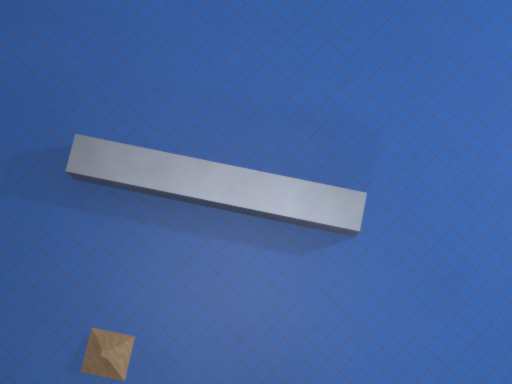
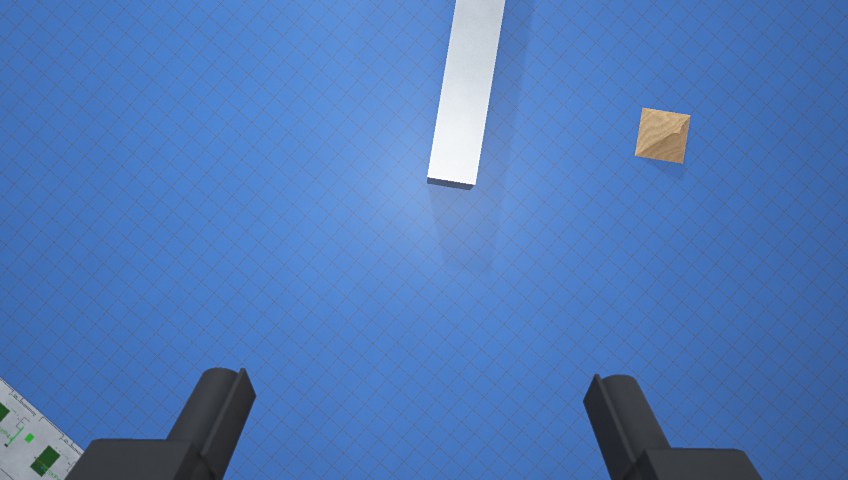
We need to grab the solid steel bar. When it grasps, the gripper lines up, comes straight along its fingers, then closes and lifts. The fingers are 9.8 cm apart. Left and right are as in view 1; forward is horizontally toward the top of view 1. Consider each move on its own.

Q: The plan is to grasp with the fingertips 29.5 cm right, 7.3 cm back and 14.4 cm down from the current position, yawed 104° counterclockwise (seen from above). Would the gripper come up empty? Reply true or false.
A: true

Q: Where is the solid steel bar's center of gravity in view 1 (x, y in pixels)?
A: [216, 185]

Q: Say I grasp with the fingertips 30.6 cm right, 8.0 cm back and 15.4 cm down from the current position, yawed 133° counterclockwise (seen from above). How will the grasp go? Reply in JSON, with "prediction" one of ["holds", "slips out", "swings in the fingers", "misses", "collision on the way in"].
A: {"prediction": "slips out"}
